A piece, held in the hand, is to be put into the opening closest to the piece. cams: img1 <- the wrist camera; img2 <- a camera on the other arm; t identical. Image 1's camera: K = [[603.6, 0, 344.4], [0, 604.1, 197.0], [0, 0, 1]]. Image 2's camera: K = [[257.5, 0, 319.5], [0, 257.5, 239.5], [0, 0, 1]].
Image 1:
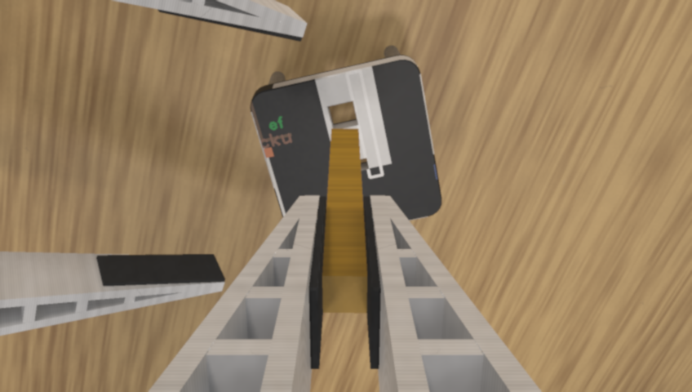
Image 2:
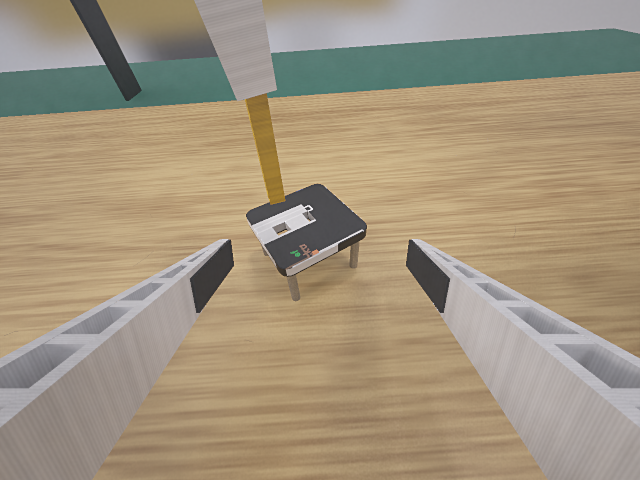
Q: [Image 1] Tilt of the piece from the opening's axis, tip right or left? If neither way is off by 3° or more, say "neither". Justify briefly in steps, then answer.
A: Tip at [345, 141]
50 mm back along its center line: [344, 233]
If it were straight, that would be at [351, 232]
The difference has a component of 6.2 px left
At about 5.19 px/mm, that's 6.2 / 5.19 = 1.2 mm
Its rear end leans asin(1.2 / 50) = 1° that way, so its tip points right
Final answer: neither
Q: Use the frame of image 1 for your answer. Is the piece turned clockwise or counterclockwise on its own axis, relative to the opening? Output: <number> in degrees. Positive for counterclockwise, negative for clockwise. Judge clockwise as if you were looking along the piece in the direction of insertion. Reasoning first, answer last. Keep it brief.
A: Across its tip, its midline runs from [331, 141] to [358, 141]
Matched to the opening, that would run from [331, 144] to [358, 138]
So it's rolled about 13° clockwise
Final answer: -13
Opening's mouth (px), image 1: [343, 116]
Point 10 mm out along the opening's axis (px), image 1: [343, 127]
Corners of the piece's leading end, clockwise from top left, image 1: [331, 128], [358, 128], [358, 153], [331, 153]
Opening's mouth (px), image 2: [281, 228]
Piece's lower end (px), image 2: [276, 198]
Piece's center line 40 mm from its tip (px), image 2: [258, 111]
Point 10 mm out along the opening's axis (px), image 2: [278, 214]
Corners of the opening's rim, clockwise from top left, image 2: [272, 226], [284, 221], [291, 229], [278, 235]
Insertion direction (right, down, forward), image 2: [0.05, 0.68, 0.73]
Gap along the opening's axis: 19.5 mm
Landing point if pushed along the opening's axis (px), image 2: [282, 227]
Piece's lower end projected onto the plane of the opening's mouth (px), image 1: [343, 118]
